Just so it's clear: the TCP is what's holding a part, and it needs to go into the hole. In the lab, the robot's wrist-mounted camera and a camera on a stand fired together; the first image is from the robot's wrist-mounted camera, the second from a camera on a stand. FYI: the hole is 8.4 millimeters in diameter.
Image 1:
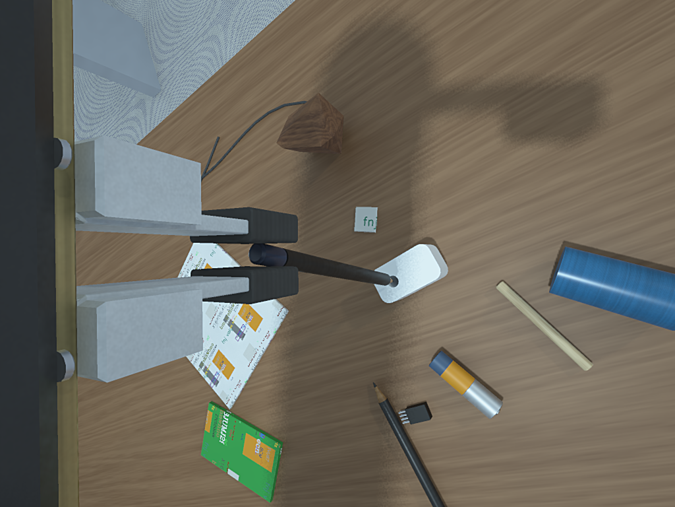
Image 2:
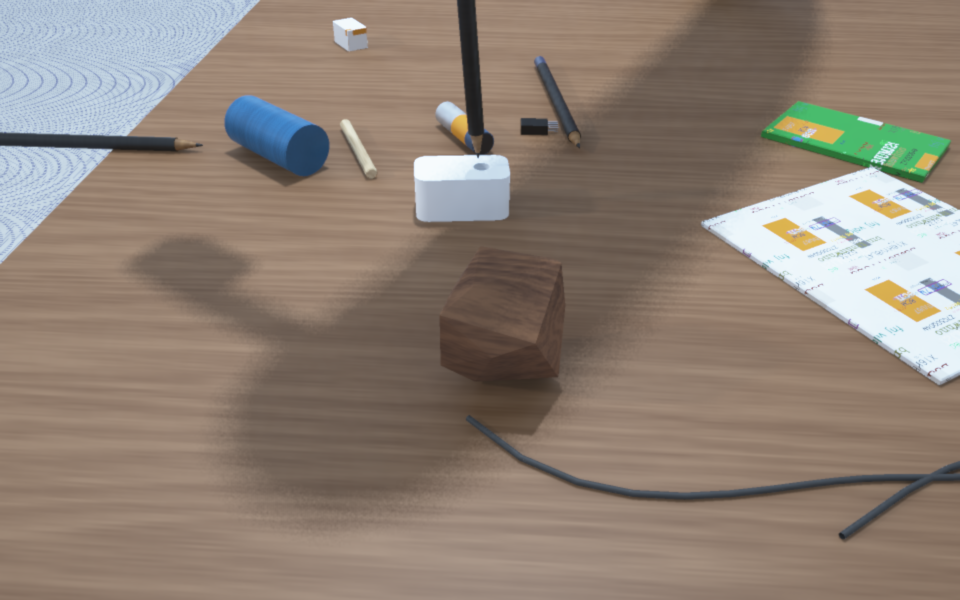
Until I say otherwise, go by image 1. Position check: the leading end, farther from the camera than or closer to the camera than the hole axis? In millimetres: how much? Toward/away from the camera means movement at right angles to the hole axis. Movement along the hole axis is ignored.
1.7 mm closer
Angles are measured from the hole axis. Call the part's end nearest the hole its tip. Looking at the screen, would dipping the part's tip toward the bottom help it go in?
No
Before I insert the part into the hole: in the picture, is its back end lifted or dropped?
Lifted
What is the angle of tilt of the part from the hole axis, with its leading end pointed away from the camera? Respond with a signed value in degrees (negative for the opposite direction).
2
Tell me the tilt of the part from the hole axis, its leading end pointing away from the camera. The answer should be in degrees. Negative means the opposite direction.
2
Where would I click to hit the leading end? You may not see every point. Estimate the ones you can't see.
(392, 281)
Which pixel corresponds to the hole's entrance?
(392, 281)
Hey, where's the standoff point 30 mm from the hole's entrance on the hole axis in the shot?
(376, 285)
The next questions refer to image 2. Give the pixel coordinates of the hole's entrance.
(481, 166)
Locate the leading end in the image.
(478, 158)
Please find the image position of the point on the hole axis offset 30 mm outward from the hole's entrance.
(481, 110)
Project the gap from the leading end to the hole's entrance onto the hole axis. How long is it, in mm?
4.6 mm
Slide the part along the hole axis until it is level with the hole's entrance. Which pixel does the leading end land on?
(478, 166)
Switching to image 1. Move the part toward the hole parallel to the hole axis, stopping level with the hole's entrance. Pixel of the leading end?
(395, 280)
